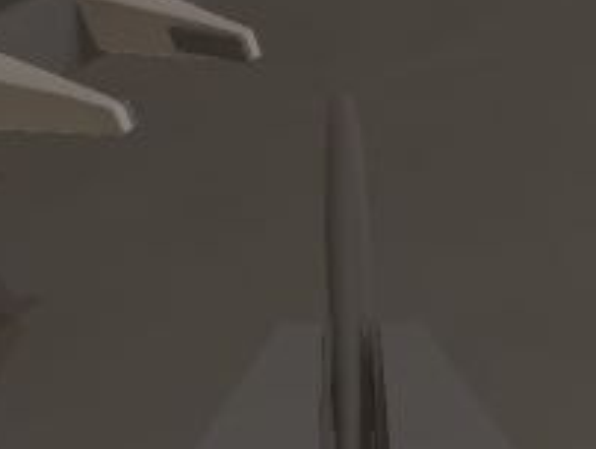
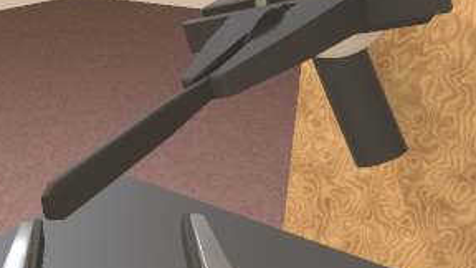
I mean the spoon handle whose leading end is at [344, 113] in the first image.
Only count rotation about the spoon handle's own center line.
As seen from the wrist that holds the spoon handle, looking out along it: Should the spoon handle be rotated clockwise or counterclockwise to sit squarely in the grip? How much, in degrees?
Clockwise, 16 deg

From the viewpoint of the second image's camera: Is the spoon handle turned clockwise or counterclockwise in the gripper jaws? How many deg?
Clockwise, 16 deg

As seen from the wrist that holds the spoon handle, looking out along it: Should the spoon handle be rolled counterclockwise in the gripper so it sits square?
No

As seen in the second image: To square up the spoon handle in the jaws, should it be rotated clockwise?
No
